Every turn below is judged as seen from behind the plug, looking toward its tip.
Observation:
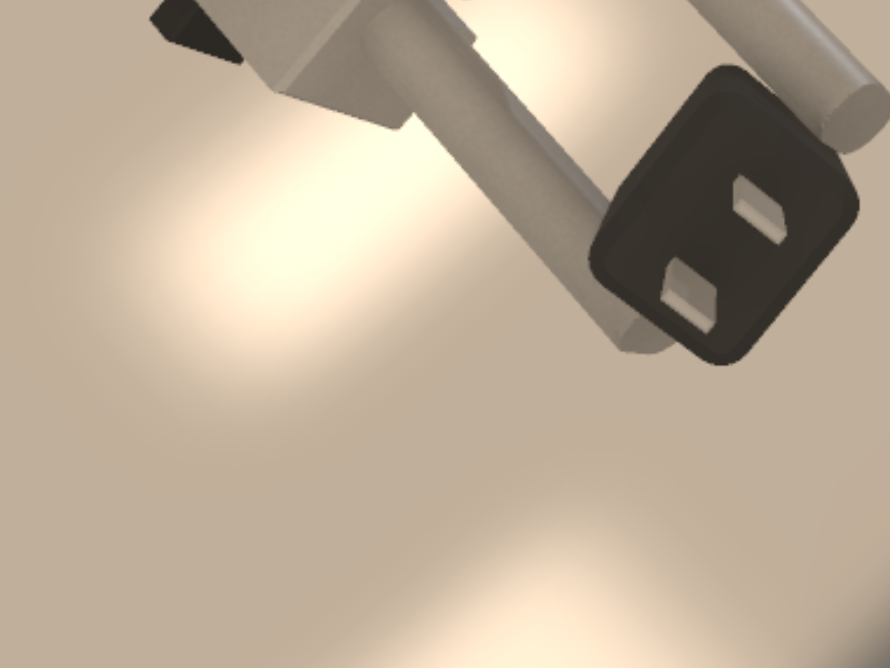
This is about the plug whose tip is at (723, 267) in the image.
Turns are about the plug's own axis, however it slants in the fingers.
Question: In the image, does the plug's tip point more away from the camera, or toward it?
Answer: toward

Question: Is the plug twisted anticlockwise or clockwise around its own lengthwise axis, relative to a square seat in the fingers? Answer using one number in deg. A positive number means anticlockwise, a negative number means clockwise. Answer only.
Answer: -4
